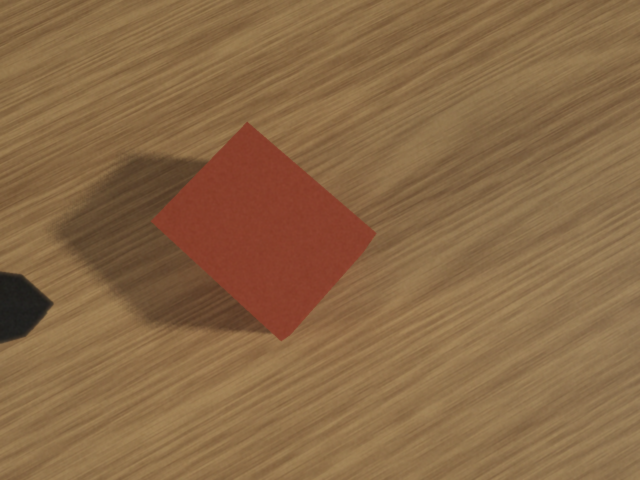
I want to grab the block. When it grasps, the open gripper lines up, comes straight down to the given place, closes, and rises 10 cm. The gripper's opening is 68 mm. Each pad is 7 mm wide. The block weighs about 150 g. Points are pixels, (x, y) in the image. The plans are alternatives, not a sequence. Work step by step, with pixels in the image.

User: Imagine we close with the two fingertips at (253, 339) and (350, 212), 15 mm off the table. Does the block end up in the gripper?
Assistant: Way in: clear.
The fingers overlap it by 36 mm from their tips.
Width at the pads: 50 mm
Once gripped, the pads press on it about 5° from head-on.
Weight: about 150 g
Center of mass: (270, 238), 19 mm horizontally from the middle of where it's gripped
The pads can hold that.
Answer: Yes.

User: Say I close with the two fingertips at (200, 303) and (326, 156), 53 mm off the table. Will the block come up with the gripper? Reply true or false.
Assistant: Way in: clear.
Between the pads: nothing. They close 2 mm short of it.
Answer: false

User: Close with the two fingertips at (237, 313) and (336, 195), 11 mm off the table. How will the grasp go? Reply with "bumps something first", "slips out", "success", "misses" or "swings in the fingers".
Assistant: Way in: clear.
The fingers overlap it by 40 mm from their tips.
Width at the pads: 50 mm
Once gripped, the pads press on it head-on.
Weight: about 150 g
Center of mass: (270, 238), 7 mm horizontally from the middle of where it's gripped
The pads can hold that.
Answer: success

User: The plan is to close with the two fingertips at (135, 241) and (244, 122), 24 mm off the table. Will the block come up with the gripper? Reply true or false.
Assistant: Way in: clear.
Between the pads: nothing. They close 7 mm to the side of it.
Answer: false

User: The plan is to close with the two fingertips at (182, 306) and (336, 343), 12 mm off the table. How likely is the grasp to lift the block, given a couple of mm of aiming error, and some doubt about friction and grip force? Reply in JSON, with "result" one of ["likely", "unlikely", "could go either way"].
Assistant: Way in: clear.
The fingers overlap it by 39 mm from their tips.
They only catch its edge, so the first finger pushes it aside.
Answer: {"result": "unlikely"}

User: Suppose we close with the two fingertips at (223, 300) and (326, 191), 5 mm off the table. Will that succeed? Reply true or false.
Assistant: Way in: clear.
The fingers overlap it by 46 mm from their tips.
Width at the pads: 49 mm
Once gripped, the pads press on it head-on.
Weight: about 150 g
Center of mass: (270, 238), 0 mm horizontally from the middle of where it's gripped
The pads can hold that.
Answer: true
